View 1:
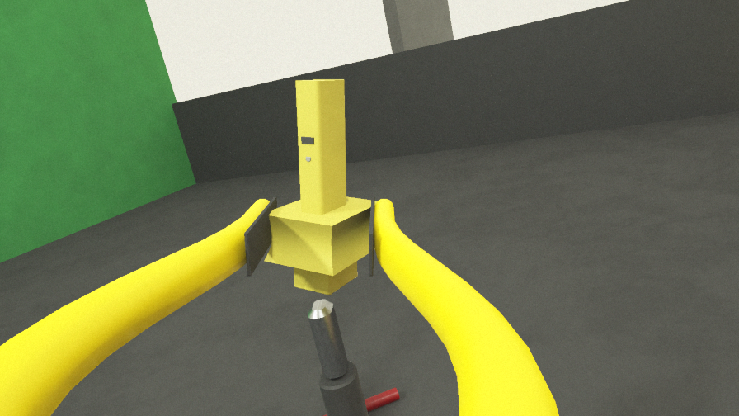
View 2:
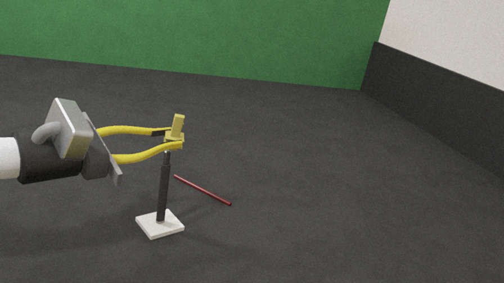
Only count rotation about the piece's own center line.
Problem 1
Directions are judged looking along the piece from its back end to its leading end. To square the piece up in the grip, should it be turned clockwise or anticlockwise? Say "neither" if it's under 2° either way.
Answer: anticlockwise

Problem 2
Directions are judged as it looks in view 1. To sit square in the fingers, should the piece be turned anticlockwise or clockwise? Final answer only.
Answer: anticlockwise

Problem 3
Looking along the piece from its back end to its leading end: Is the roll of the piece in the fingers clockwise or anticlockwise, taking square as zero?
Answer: clockwise

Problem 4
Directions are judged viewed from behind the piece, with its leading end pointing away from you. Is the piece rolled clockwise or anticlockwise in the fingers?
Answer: clockwise
